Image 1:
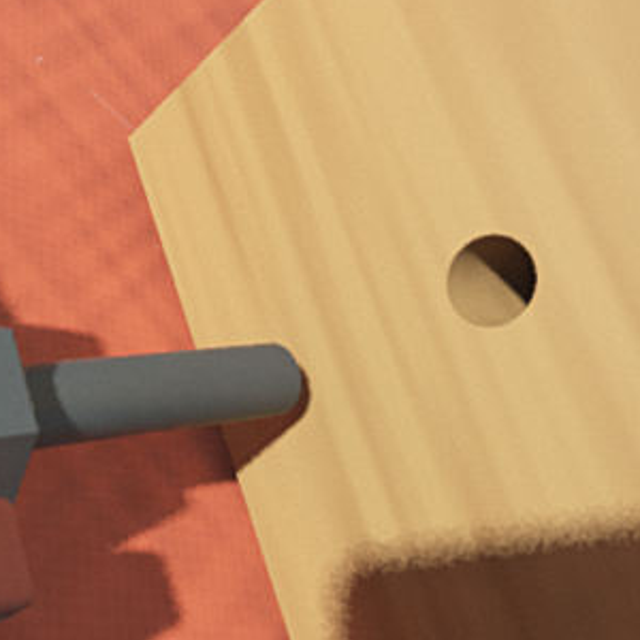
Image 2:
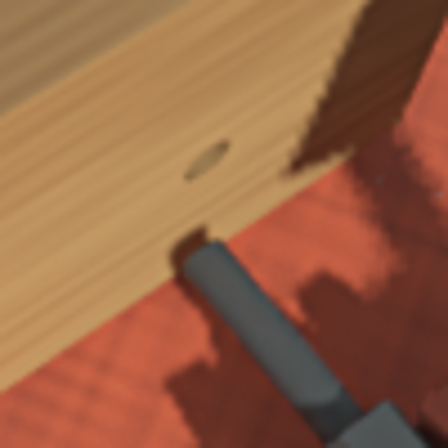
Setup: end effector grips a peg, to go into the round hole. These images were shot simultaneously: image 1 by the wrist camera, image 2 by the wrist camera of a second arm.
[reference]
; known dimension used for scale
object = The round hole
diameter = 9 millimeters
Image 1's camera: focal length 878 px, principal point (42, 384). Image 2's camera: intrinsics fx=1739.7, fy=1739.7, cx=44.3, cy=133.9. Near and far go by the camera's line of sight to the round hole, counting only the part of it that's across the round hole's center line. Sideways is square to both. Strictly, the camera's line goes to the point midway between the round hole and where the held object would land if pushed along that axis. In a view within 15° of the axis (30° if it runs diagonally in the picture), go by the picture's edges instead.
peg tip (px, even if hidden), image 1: (277, 378)
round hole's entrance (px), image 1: (489, 280)
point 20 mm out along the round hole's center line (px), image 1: (358, 280)
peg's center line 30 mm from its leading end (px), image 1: (59, 403)
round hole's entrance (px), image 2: (207, 160)
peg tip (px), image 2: (200, 252)
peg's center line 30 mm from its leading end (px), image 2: (316, 394)
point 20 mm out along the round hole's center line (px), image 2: (291, 256)
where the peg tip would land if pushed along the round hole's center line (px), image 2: (186, 236)
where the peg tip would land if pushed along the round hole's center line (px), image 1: (298, 376)
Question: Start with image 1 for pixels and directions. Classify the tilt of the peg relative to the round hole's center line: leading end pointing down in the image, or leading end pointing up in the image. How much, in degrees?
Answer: up, 1.3 deg
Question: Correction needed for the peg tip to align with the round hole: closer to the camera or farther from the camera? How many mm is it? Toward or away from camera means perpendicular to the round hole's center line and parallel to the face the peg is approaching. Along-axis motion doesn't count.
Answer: closer, 23.7 mm
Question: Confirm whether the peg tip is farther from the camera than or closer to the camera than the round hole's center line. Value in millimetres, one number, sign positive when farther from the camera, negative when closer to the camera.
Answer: 23.7
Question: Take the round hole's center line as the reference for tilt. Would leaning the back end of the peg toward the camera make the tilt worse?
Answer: No
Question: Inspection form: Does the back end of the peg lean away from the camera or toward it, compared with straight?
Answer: The back end leans 3.2° away from the camera.
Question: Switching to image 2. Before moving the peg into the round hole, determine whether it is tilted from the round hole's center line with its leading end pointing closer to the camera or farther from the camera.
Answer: closer
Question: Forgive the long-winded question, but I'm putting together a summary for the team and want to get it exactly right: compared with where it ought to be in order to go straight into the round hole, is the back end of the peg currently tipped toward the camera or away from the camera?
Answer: Away
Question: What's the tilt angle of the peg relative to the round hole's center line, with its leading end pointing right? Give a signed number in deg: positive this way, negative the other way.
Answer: 1.4
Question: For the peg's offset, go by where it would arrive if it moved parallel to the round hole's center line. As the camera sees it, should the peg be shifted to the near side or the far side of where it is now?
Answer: the near side
